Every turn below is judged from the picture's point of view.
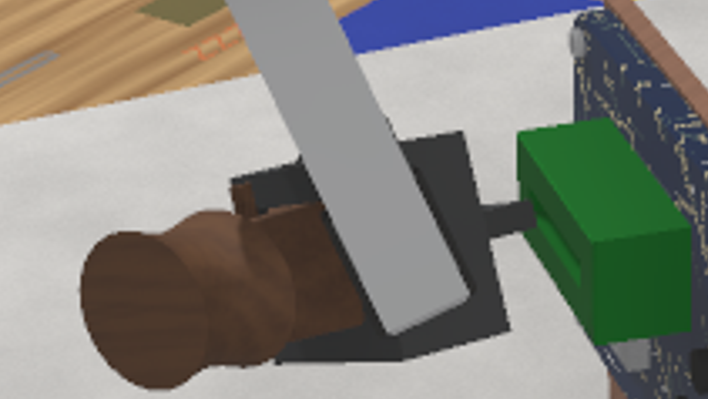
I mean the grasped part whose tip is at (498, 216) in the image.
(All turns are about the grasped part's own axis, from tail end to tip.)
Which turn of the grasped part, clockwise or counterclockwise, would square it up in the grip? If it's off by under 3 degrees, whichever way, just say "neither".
clockwise
